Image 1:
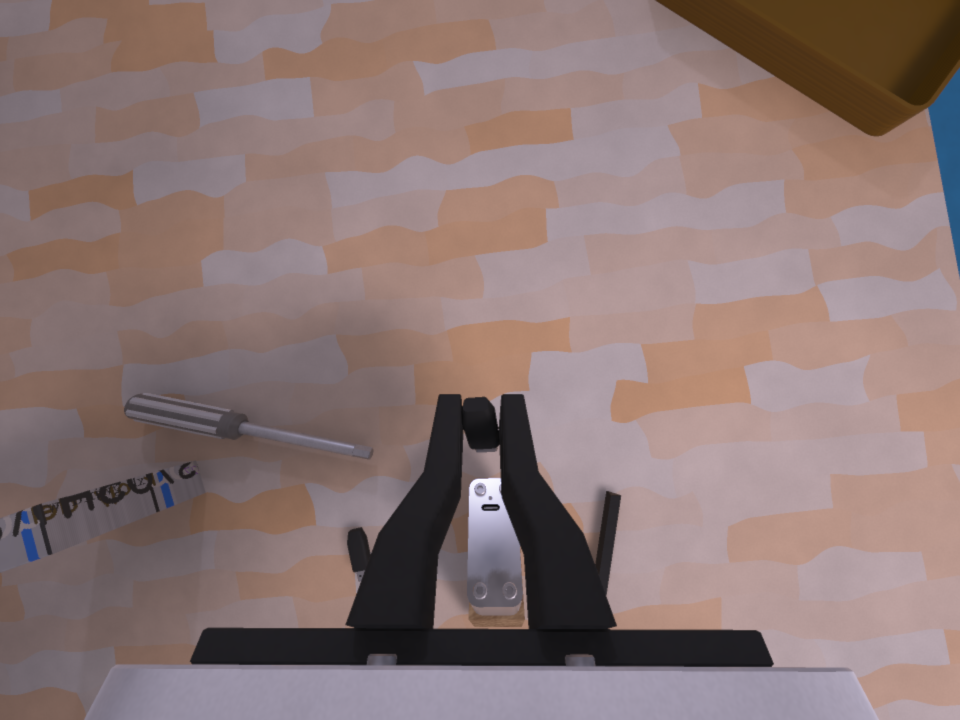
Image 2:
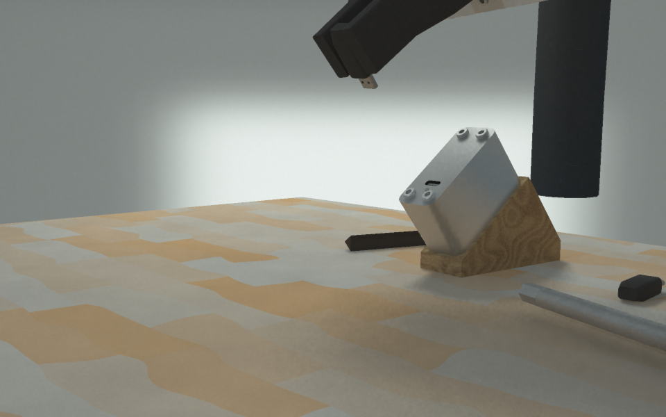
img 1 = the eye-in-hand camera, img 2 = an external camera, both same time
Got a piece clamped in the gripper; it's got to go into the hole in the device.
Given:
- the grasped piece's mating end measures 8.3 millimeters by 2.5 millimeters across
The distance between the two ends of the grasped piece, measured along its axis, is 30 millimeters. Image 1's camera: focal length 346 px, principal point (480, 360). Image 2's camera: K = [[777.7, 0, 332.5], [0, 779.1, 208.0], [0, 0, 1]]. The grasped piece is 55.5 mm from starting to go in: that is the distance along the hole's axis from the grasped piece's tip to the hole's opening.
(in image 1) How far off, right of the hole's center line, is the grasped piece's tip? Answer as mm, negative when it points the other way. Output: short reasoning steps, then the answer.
Tip at (486, 449), hole at (490, 507)
Gap along the axis ≈ 55.5 mm
Pushed straight in, it lands at (491, 502)
Its miss has a component of 1.1 px right
Scale that way ≈ 2.06 px/mm
Offset = 1.1 / 2.06 = 0.5 mm
Answer: 0.5
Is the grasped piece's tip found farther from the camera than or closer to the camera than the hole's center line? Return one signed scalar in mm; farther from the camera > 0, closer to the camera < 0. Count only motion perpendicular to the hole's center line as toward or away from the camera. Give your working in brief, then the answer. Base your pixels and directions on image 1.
Image 1: tip at (486, 449), hole at (490, 507)
Image 2: tip at (370, 87), hole at (432, 183)
Let g be the gap along the axis, d the offset away from image 1's camera, and s the offset to the right in image 1
s ≈ 0.5 mm
In image 1 it looks 19.6 mm out along the axis: 0.31 g + 0.95 d = 19.6
In image 2 it looks 47.4 mm out along the axis: 0.86 g - 0.31 d + 0.4 s = 47.4
Solving: g = 55.8 mm, d = 2.4 mm
Answer: 2.4
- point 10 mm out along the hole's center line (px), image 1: (489, 500)
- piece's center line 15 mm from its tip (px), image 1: (481, 428)
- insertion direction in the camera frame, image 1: [0.05, 0.66, 0.75]
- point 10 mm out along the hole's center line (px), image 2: (422, 166)
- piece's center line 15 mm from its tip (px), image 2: (355, 57)
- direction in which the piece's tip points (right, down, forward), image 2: [0.45, 0.72, 0.53]
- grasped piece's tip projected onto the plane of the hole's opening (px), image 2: (429, 186)
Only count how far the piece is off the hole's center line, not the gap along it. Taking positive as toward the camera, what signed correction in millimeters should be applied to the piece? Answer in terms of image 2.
-1.0 mm
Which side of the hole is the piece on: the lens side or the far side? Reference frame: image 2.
the lens side
